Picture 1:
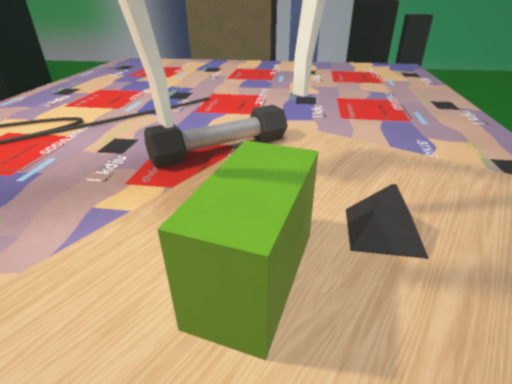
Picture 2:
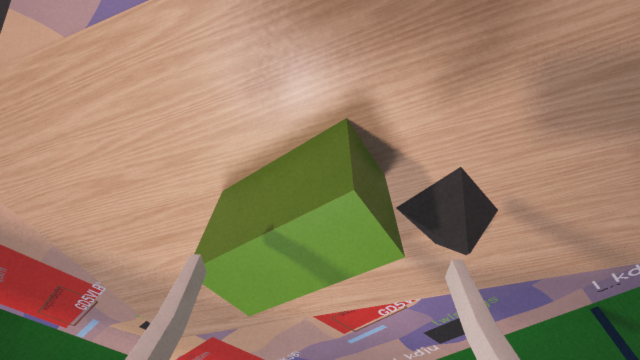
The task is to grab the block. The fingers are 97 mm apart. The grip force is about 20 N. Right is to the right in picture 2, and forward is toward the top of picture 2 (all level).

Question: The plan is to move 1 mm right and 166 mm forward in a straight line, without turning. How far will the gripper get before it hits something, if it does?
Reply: All the way
